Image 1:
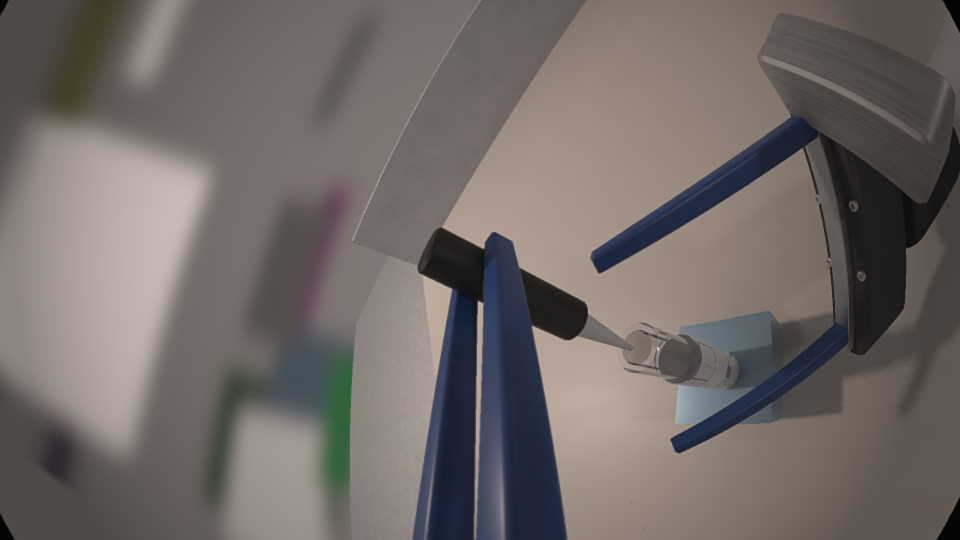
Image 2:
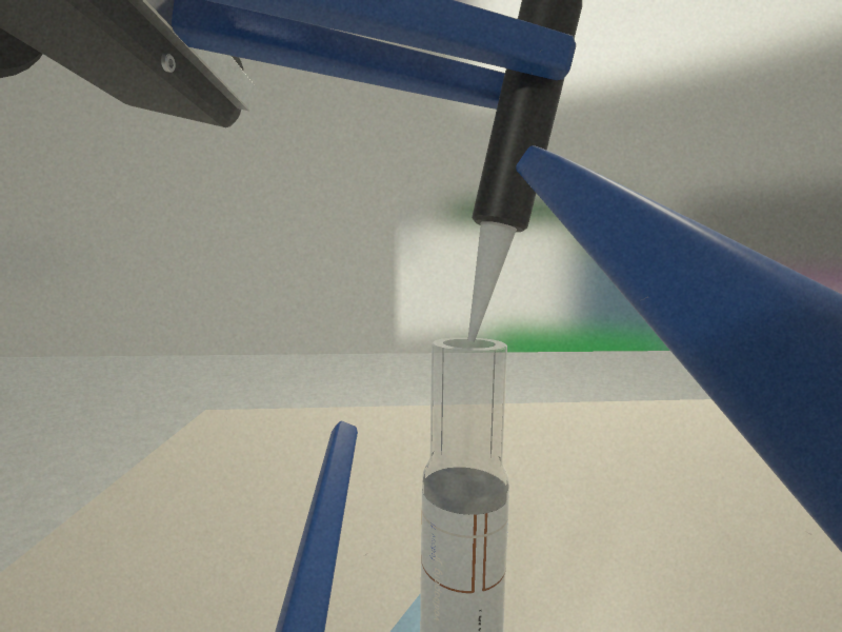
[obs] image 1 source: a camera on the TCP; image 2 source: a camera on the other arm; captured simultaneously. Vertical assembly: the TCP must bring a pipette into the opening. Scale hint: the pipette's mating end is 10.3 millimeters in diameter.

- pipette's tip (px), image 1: (631, 348)
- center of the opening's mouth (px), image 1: (636, 347)
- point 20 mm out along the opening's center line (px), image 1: (609, 339)
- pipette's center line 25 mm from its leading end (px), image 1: (591, 329)
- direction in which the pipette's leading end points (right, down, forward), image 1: [0.86, 0.43, 0.26]
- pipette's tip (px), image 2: (471, 341)
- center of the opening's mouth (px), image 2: (469, 343)
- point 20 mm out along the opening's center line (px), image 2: (470, 273)
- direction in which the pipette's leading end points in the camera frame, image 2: [-0.21, 0.97, 0.12]
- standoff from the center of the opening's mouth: 0.3 mm
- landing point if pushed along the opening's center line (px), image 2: (471, 342)
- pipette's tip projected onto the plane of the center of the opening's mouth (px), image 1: (632, 348)
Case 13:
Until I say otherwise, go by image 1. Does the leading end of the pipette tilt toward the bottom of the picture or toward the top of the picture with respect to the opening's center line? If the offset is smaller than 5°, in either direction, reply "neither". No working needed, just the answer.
down
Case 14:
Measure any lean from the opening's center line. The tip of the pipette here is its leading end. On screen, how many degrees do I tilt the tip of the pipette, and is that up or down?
6.8°, up
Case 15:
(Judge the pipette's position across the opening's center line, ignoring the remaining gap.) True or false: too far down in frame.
True
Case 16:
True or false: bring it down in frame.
False
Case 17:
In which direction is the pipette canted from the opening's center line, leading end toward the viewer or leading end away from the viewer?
toward
